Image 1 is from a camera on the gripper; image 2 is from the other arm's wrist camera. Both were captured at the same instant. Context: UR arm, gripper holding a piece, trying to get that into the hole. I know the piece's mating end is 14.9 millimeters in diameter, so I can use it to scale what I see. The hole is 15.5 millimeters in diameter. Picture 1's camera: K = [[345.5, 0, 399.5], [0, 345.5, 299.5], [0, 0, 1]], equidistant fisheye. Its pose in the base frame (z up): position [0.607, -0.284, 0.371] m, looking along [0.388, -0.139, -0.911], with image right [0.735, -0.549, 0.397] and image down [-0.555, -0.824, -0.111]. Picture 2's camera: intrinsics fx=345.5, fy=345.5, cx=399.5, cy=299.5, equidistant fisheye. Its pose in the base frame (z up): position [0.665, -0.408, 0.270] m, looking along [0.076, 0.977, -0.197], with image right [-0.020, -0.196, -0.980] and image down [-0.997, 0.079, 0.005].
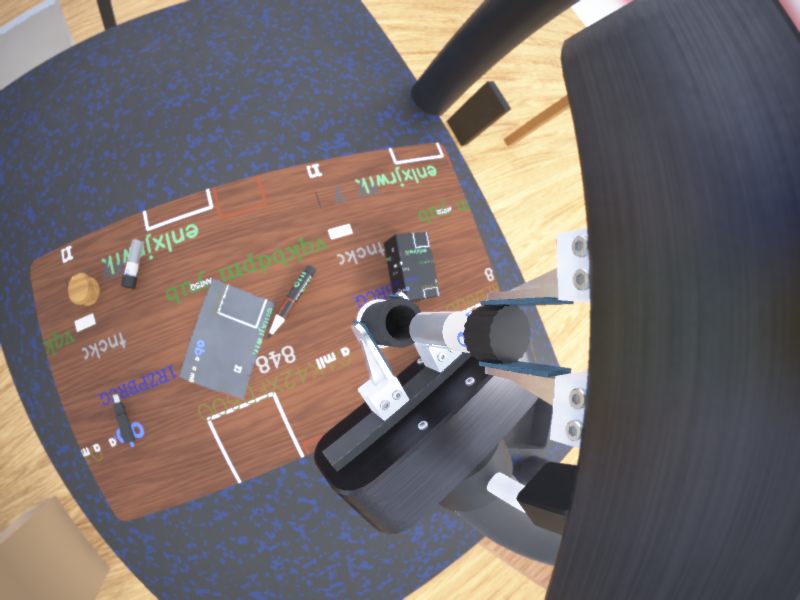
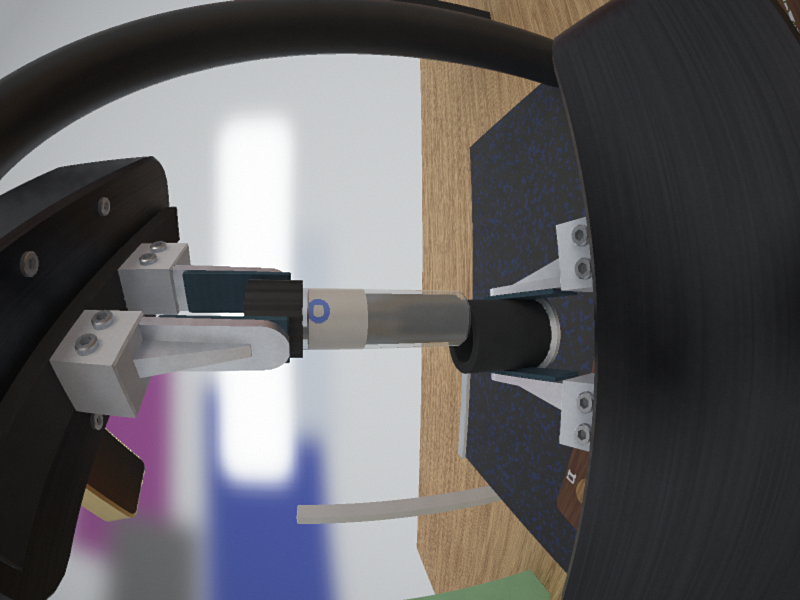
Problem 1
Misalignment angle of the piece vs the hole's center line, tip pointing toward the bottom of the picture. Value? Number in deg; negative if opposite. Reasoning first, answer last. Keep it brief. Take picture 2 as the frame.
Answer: Tip at (459, 318)
30 mm back along its center line: (347, 318)
If it were straight, that would be at (347, 320)
The difference has a component of 0.8 px toward the top of the picture
At about 4.05 px/mm, that's 0.8 / 4.05 = 0.2 mm
Its back end leans asin(0.2 / 30) = 0° that way
Answer: 0
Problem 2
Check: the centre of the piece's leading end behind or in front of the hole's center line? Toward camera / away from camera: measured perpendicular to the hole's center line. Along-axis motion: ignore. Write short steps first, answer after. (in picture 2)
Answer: Picture 2: tip at (459, 318), hole at (461, 336)
Picture 1: tip at (423, 328), hole at (402, 322)
Let g be the gap along the axis, d the offset away from picture 2's camera, and s the offset downward in picture 2
s ≈ -5.2 mm
In picture 2 it looks 0.3 mm out along the axis: 0.92 g + 0.4 d + 0.01 s = 0.3
In picture 1 it looks 3.1 mm across the axis (down is positive): -0.83 d + 0.55 s = 3.1
Solving: g = 3.5 mm, d = -7.2 mm
Answer: in front
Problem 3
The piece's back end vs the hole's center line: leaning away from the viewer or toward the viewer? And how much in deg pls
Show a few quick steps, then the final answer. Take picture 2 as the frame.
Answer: If it were straight, the piece would be seen about 67° from end-on
It's seen about 63° from end-on
Its back end leans 67 - 63 = 4° toward the viewer, so its tip points away from the viewer
Answer: 4° toward
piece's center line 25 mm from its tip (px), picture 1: (456, 331)
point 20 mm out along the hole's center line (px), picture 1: (424, 321)
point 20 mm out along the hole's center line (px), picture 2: (394, 339)
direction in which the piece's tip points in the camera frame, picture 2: [0.96, 0.01, 0.29]
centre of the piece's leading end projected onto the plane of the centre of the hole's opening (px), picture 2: (471, 317)
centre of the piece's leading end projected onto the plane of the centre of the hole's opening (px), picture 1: (419, 328)
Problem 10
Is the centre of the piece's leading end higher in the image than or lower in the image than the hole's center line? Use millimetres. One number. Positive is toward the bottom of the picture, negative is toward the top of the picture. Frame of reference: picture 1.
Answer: 2.9
